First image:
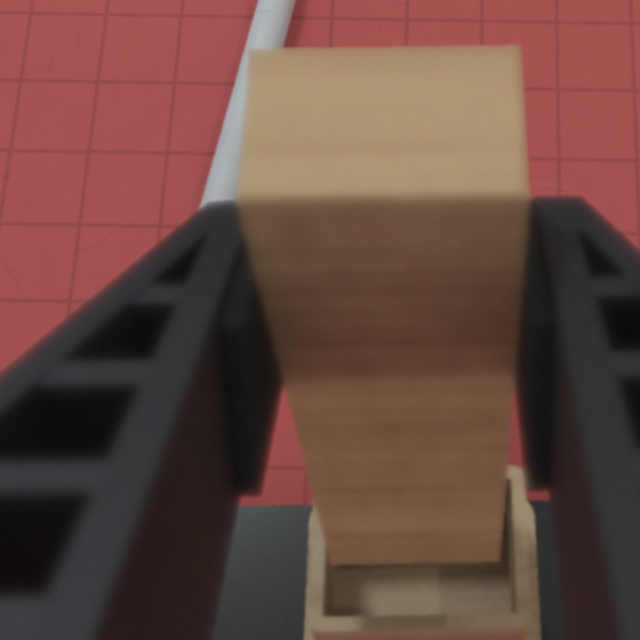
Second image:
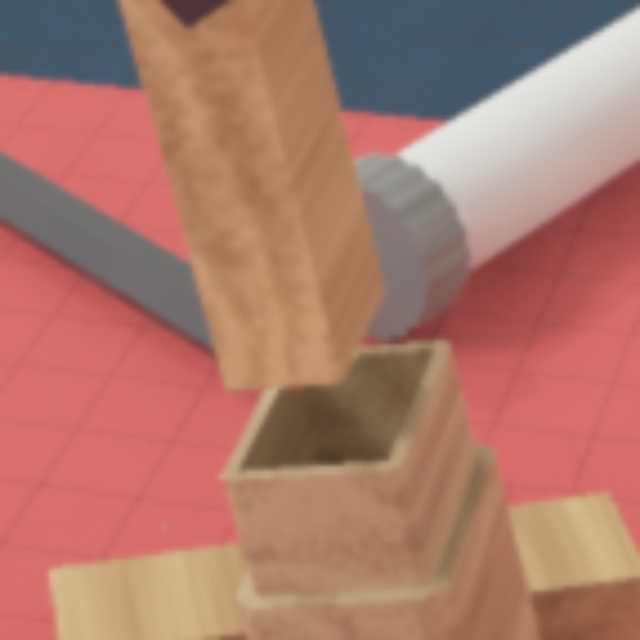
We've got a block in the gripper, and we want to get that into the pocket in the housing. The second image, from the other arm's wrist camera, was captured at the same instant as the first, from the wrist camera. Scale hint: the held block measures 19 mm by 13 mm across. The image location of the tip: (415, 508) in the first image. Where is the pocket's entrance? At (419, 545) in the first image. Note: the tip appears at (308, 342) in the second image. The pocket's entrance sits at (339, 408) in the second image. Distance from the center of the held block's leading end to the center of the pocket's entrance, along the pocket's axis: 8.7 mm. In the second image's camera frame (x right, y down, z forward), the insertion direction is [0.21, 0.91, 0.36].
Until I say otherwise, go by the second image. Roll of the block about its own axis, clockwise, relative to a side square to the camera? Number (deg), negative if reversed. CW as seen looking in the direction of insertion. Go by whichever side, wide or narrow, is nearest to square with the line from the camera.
22

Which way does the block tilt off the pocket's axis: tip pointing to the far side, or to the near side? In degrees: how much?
0 degrees

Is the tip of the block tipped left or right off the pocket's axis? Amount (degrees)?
0 degrees

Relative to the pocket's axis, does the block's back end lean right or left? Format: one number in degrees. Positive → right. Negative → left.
0
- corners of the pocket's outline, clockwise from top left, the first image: (327, 481), (511, 478), (516, 613), (322, 616)
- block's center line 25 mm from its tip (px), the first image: (408, 419)
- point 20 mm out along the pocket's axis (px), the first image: (415, 483)
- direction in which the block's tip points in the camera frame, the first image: [-0.01, 0.54, 0.84]
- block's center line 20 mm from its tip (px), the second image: (265, 177)
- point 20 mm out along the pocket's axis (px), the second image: (297, 247)
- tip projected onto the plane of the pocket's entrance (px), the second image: (326, 411)
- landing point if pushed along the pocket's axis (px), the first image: (417, 534)

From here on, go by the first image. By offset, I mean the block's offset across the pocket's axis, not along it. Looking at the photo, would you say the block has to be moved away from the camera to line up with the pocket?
No

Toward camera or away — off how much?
1 mm away from the camera.
